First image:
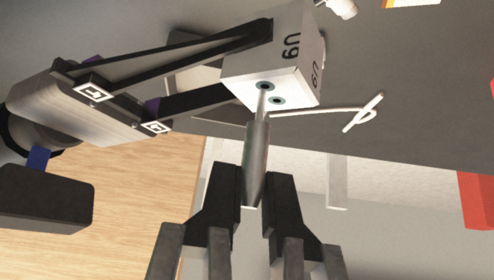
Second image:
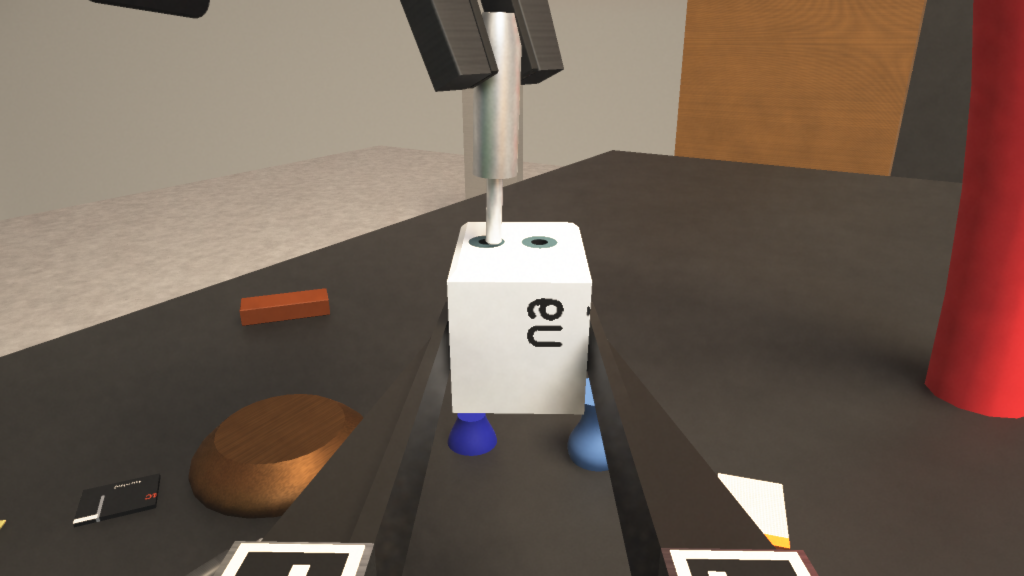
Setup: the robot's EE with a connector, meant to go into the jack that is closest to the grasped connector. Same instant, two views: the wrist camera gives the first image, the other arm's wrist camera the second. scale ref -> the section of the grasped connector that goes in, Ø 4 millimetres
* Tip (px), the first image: (262, 89)
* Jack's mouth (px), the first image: (265, 86)
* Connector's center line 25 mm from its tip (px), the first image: (256, 139)
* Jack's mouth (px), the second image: (486, 241)
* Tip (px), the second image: (493, 243)
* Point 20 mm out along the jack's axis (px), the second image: (485, 165)
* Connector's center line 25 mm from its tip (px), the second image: (495, 145)
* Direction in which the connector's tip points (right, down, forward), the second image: [-0.03, 0.92, 0.39]
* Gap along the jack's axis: 0.4 mm
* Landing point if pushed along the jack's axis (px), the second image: (493, 244)
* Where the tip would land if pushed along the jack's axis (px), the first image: (263, 88)
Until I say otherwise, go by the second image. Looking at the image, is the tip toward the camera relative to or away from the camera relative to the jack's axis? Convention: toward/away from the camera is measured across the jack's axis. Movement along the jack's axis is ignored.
Toward
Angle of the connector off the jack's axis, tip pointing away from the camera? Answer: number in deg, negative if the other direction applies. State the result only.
-1
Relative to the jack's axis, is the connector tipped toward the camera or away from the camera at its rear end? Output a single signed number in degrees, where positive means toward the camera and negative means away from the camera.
-1
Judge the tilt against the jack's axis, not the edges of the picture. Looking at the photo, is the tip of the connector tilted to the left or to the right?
To the left.
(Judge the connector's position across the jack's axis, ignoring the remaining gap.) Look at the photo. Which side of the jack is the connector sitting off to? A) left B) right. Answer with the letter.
B
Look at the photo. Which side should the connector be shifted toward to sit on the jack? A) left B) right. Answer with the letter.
A
